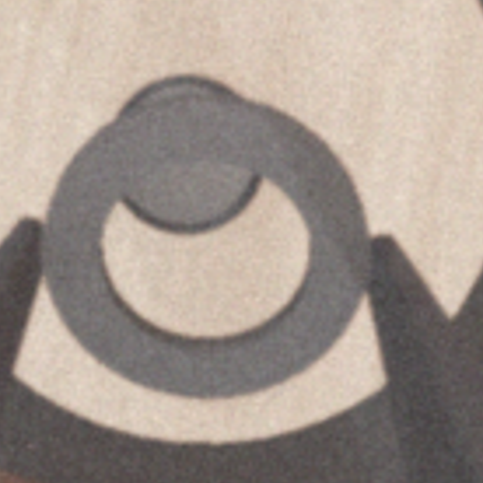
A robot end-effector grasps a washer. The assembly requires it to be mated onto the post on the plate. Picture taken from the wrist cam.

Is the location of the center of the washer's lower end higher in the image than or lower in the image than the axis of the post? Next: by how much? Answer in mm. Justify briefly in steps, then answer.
Leading end at (206, 247), post at (184, 154)
Gap along the axis ≈ 17.8 mm
Pushed straight on, it lands at (210, 239)
Its miss has a component of 85.0 px down in the image
Scale that way ≈ 6.55 px/mm
Offset = 85.0 / 6.55 = 13.0 mm
=> 13.0 mm lower
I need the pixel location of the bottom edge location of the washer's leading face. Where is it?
(207, 384)
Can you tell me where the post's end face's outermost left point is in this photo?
(116, 154)
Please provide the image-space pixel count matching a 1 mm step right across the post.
6.5
